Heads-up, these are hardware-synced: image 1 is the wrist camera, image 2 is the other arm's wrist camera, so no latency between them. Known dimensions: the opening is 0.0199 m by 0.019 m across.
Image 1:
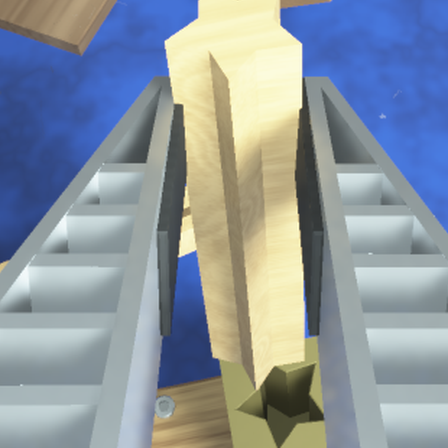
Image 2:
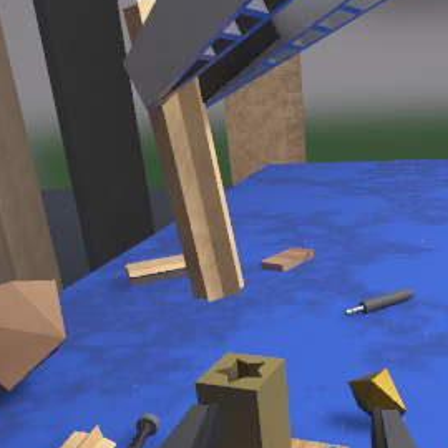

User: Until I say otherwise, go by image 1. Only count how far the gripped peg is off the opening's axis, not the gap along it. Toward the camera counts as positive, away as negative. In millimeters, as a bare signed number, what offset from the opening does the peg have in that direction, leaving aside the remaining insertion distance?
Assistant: -2.3
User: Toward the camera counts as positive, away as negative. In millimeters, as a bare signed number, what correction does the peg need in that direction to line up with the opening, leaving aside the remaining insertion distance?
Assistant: 2.3
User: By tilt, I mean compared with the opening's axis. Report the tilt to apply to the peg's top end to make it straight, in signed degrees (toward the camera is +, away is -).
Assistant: +8°
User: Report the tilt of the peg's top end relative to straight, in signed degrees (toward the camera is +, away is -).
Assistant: -8°
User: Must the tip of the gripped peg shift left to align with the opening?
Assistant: no
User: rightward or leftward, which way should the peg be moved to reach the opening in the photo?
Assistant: rightward
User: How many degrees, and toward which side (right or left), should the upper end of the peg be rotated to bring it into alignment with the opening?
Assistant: 2° to the left
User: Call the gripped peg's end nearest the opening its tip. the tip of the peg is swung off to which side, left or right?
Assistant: left
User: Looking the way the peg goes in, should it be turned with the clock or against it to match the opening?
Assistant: With it
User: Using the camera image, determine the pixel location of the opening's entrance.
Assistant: (283, 398)
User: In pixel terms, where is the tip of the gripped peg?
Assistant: (259, 345)
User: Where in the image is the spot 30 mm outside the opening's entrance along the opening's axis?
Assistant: (278, 355)
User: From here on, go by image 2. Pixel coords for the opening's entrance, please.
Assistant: (241, 370)
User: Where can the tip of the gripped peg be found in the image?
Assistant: (220, 293)
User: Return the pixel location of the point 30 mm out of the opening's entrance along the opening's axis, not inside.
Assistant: (232, 292)
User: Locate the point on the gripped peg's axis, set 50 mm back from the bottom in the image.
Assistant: (185, 141)
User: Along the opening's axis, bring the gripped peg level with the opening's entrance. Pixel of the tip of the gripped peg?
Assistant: (230, 373)
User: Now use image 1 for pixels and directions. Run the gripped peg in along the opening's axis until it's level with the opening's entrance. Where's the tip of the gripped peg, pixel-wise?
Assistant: (266, 390)
